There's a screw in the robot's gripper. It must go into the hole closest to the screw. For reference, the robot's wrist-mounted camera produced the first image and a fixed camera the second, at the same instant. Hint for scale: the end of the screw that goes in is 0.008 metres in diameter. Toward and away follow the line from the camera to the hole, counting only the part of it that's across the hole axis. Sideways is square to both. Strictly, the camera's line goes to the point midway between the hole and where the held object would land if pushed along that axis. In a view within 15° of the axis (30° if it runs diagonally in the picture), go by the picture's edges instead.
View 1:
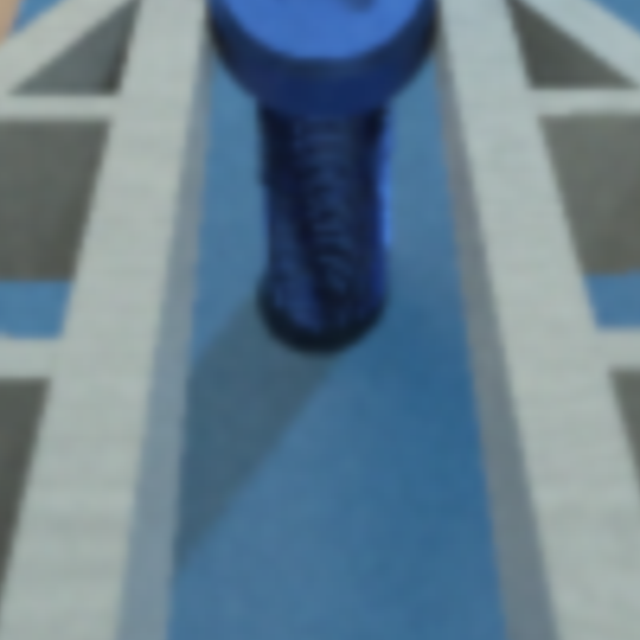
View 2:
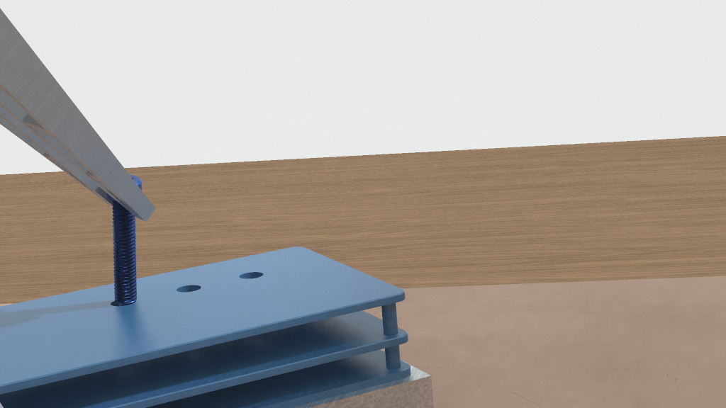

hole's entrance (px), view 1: (322, 292)
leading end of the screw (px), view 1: (327, 277)
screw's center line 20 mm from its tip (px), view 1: (325, 156)
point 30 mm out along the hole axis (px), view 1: (225, 106)
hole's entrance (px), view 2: (123, 302)
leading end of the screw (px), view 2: (125, 299)
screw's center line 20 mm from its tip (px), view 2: (124, 246)
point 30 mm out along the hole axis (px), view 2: (113, 219)
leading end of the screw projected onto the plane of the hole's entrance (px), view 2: (125, 302)
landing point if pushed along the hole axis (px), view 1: (329, 281)
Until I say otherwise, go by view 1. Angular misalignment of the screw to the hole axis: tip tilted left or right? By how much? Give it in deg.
9° left
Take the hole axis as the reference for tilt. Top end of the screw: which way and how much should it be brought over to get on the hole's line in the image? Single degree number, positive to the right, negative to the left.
-9°
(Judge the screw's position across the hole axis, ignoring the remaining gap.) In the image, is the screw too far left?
No
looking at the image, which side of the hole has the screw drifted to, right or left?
right
